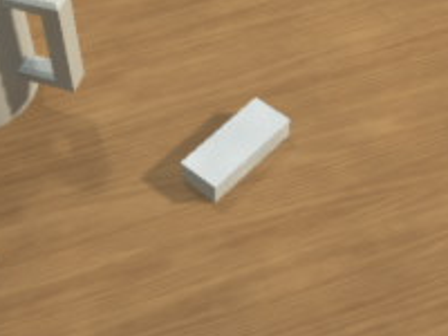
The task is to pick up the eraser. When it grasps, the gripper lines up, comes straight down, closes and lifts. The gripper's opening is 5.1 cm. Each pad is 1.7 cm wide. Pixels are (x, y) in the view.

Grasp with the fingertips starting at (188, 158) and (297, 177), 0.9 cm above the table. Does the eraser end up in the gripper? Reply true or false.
false
